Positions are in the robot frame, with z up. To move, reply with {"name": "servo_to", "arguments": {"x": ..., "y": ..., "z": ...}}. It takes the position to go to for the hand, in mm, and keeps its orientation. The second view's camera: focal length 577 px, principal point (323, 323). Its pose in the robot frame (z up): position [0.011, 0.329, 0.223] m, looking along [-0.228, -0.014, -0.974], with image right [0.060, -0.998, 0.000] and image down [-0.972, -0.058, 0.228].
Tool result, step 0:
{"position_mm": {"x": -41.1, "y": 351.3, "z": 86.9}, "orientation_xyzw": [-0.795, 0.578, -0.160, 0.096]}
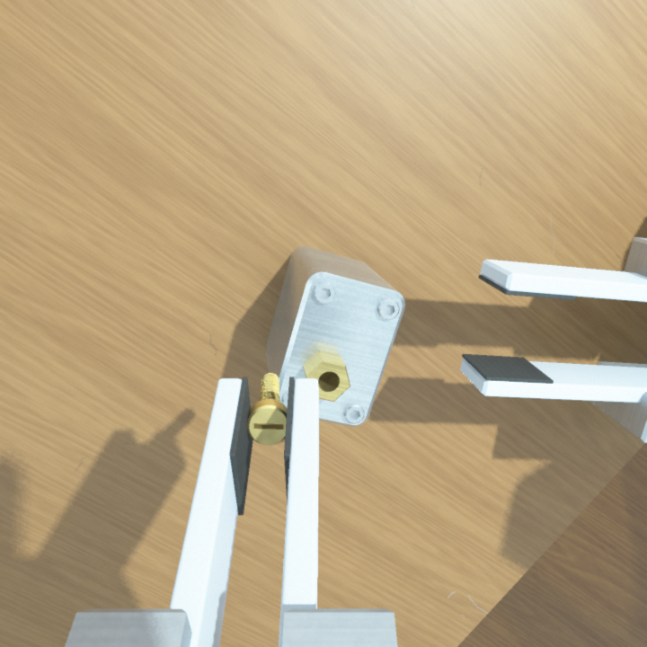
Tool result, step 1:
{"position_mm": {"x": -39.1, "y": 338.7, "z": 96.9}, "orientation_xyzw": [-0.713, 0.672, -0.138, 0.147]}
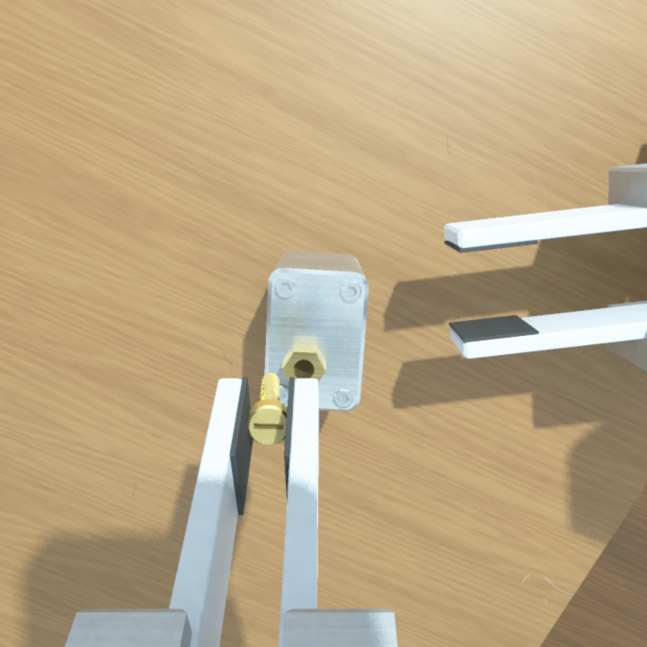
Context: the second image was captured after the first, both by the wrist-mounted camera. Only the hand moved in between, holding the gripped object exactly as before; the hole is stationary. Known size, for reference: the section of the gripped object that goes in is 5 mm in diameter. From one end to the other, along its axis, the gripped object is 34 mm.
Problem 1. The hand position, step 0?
{"x": -41.1, "y": 351.3, "z": 86.9}
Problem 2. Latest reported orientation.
[-0.713, 0.672, -0.138, 0.147]
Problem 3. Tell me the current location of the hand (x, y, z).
{"x": -39.1, "y": 338.7, "z": 96.9}
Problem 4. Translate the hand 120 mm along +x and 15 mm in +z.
{"name": "servo_to", "arguments": {"x": 80.9, "y": 338.7, "z": 111.9}}
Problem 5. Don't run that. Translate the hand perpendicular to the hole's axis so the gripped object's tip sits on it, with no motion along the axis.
{"name": "servo_to", "arguments": {"x": -39.4, "y": 329.9, "z": 96.9}}
